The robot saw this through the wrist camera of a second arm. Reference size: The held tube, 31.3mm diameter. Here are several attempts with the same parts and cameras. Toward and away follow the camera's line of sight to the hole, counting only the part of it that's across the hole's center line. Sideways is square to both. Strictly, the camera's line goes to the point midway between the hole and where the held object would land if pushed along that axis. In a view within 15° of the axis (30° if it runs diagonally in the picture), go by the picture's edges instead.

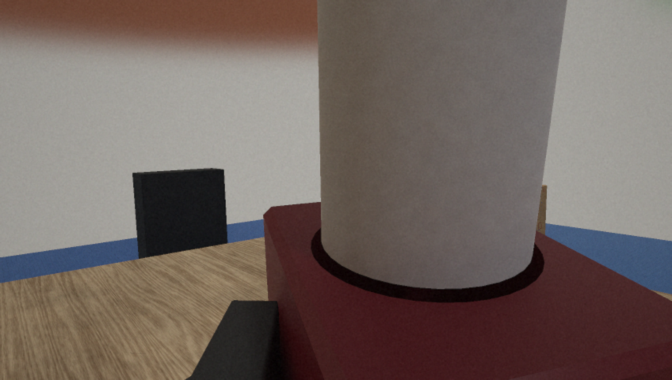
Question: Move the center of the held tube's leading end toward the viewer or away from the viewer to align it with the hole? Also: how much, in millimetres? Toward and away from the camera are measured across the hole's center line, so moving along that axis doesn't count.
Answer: 0 mm
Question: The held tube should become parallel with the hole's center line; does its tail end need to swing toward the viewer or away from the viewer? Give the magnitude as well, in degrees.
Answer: 0.0°
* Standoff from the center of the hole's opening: 1 mm

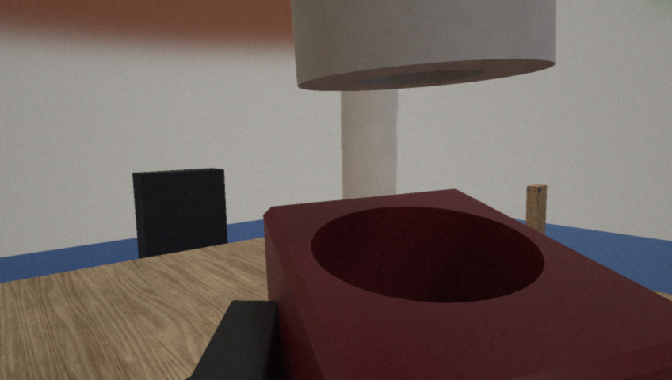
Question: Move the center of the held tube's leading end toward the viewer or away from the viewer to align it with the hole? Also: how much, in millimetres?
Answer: Away, 5 mm
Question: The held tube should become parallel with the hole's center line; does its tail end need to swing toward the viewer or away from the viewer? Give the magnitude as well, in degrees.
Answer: Toward, 7.6°
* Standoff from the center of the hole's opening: 25 mm

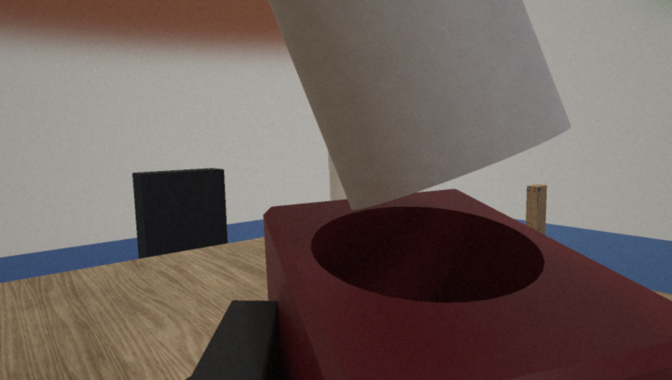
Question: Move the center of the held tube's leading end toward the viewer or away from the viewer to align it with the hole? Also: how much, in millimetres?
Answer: Away, 1 mm
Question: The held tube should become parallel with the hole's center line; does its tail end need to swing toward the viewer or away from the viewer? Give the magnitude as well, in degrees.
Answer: Toward, 10.1°
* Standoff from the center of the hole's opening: 12 mm

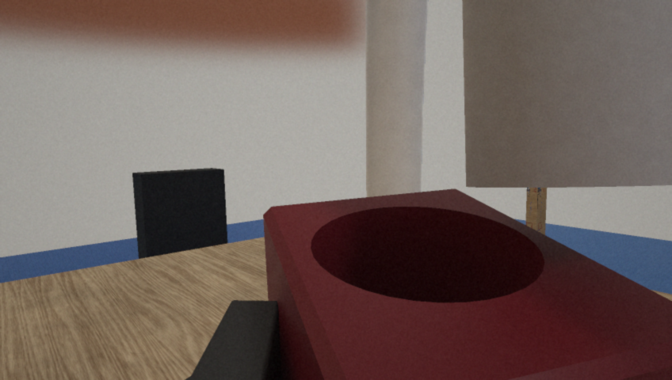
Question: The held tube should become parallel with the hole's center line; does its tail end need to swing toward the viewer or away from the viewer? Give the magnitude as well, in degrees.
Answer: Toward, 14.2°
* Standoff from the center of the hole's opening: 10 mm

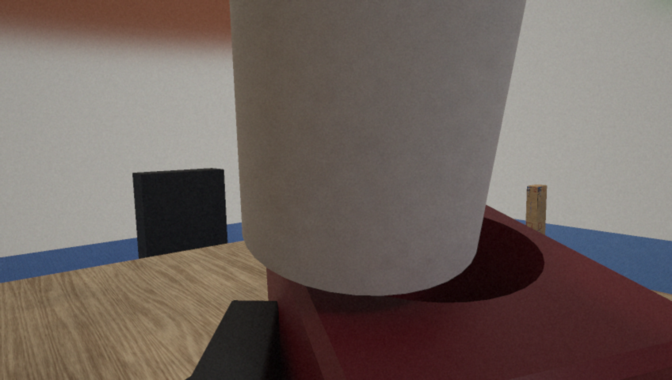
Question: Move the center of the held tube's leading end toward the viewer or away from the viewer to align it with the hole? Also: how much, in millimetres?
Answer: Away, 8 mm
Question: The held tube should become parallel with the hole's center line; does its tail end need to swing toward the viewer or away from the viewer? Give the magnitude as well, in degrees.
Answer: Away, 6.6°
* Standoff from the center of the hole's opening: 6 mm
